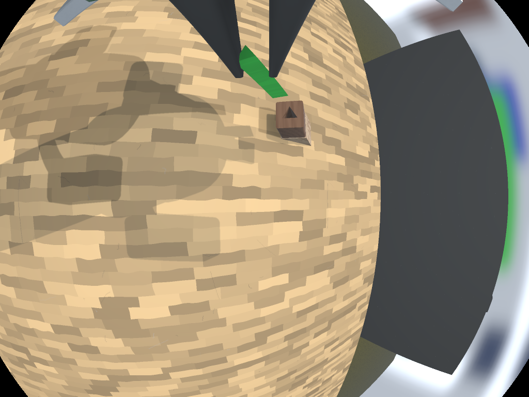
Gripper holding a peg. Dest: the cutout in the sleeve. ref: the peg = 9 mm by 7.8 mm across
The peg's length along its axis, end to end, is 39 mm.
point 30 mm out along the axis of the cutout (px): [282, 92]
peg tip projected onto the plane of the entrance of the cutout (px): [289, 117]
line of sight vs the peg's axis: 33°
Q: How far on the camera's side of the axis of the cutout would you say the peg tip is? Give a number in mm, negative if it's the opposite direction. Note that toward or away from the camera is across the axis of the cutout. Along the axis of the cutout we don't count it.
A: 2.8
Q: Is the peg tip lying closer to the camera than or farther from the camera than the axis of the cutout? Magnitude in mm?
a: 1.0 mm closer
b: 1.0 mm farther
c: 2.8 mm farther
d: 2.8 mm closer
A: d
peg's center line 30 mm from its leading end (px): [255, 64]
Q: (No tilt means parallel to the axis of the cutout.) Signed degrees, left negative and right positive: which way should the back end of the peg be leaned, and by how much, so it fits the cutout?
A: +10°
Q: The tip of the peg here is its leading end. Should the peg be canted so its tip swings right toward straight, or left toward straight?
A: Left
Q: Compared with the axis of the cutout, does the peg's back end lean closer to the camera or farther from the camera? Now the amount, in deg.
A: closer, 2°
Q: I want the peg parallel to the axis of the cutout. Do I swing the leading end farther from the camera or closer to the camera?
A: closer
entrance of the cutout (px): [289, 114]
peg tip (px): [280, 92]
